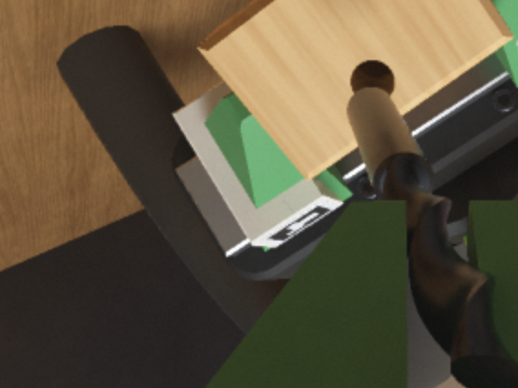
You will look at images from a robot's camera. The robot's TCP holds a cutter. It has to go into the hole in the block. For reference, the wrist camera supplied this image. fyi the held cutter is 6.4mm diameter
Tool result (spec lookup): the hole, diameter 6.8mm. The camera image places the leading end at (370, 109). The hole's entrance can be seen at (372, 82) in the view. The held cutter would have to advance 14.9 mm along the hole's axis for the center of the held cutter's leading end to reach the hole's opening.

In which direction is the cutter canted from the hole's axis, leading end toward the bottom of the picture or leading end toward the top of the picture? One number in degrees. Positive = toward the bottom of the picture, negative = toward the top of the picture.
1
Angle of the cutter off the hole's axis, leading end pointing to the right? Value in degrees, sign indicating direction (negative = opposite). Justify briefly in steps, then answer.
Leading end at (370, 109)
50 mm back along its center line: (443, 266)
If it were straight, that would be at (348, 281)
The difference has a component of 94.5 px to the right
At about 12.44 px/mm, that's 94.5 / 12.44 = 7.6 mm
Its tail end leans asin(7.6 / 50) = 9° that way, so its leading end points to the left
=> -9
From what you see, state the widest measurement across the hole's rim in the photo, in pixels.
45 px
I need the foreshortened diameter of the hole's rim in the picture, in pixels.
43 px
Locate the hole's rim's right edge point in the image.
(395, 81)
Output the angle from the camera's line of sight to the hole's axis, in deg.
14°
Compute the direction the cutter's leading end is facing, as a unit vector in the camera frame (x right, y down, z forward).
[-0.19, -0.36, 0.91]
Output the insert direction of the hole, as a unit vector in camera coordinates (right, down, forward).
[-0.04, -0.39, 0.92]
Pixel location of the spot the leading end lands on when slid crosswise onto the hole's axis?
(369, 109)
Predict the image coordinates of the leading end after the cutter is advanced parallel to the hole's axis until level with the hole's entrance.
(373, 82)
